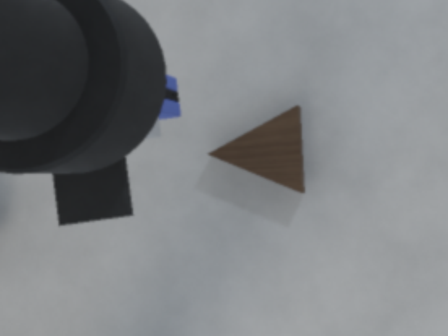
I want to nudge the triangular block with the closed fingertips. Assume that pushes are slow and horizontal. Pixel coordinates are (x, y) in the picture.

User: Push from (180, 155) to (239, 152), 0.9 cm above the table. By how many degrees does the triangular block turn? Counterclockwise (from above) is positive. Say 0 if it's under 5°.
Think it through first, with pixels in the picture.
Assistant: In the picture, it goes mostly right.
The center of mass is at (270, 151).
The push's line passes through the center of mass.
Pushing right, through the center of mass, slides it with almost no turn.
Answer: 0
